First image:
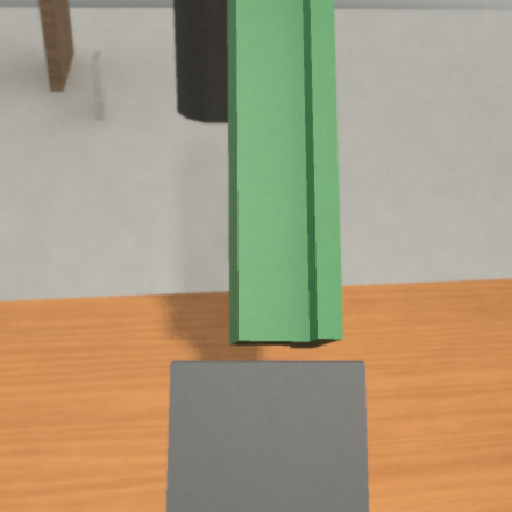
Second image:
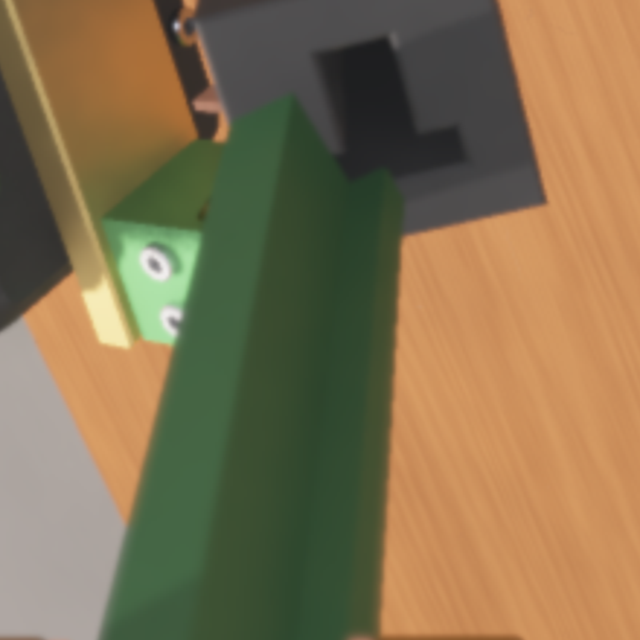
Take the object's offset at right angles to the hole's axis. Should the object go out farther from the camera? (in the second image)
No

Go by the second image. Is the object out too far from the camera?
Yes

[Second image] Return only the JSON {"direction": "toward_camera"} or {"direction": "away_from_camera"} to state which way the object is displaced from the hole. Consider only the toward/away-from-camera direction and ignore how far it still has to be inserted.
{"direction": "away_from_camera"}

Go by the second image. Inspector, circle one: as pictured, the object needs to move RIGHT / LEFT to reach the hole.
Right

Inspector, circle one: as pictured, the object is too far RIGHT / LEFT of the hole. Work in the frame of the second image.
Left

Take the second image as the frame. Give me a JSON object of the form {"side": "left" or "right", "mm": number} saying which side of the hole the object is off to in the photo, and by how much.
{"side": "left", "mm": 6}

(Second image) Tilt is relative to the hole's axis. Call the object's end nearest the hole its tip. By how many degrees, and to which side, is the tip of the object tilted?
4.1° to the right

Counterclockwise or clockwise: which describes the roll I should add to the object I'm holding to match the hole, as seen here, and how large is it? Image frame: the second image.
Clockwise, 14.2°.
